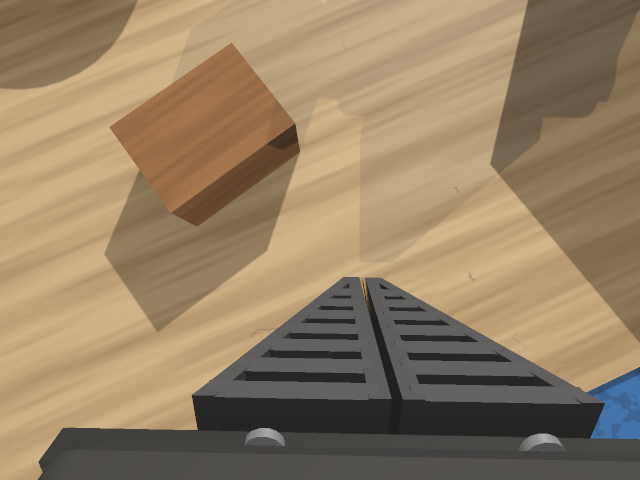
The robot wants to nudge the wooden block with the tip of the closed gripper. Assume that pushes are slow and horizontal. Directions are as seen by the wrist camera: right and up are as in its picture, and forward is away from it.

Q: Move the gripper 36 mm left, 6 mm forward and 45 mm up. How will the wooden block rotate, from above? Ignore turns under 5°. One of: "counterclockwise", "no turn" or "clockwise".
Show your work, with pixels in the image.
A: The push goes from [360, 303] to [233, 142].
In the image, it goes mostly up.
The center of mass is at [213, 140]. Projected to the push's height, it's at [210, 136].
The push's line passes right of the center of mass.
Pushing up, right of the center of mass, turns it counterclockwise.
Answer: counterclockwise
